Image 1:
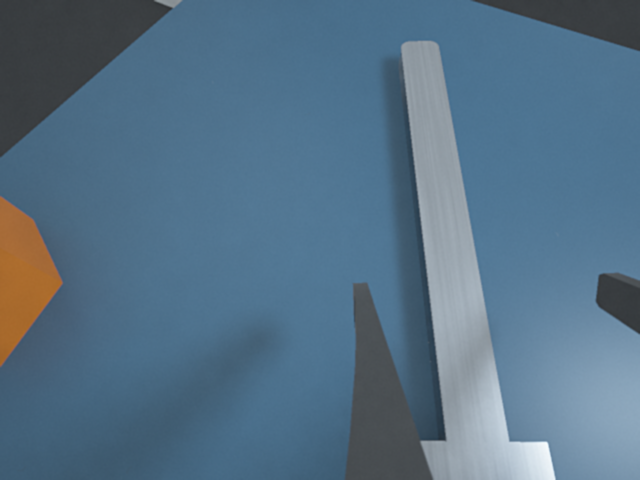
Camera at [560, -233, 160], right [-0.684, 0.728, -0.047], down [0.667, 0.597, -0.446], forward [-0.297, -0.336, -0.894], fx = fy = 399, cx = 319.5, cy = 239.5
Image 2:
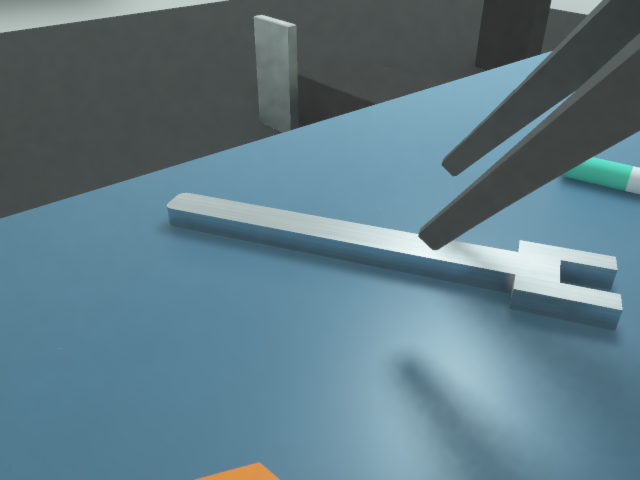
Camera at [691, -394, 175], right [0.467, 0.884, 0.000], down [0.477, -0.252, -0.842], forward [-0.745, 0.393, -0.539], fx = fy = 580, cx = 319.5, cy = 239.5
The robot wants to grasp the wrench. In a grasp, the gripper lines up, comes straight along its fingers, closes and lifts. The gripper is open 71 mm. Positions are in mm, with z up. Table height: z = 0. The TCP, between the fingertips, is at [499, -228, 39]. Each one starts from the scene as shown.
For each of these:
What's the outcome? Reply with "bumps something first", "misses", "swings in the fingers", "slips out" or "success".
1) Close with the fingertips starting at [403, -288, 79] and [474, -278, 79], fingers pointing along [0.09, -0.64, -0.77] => misses
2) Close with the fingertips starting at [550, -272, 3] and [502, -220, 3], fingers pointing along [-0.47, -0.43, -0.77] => bumps something first
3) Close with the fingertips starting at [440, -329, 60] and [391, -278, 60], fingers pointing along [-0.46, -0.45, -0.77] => misses
